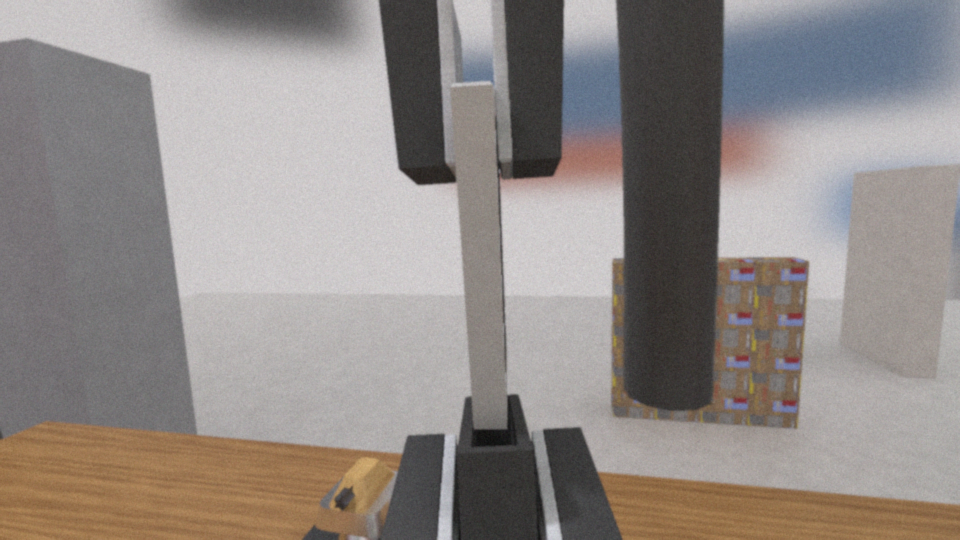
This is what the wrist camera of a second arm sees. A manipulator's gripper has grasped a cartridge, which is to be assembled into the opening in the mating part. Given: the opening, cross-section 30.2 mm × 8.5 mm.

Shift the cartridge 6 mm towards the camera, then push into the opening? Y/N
No. Tilt the cartridge's back end 18° away from the camera, pivoting on its leading end. Roll it 4° counterclockwise, as seen from its back end. Then make that move, and push it straight in.
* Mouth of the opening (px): [493, 418]
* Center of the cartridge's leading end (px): [492, 389]
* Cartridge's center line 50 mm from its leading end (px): [480, 161]
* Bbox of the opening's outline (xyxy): [470, 397, 518, 447]
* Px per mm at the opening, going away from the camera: 1.6
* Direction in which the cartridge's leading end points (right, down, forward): [0.05, 0.95, 0.32]
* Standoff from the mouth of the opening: 4 mm
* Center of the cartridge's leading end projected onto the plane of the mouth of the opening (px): [493, 409]
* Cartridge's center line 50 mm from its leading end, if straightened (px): [481, 166]
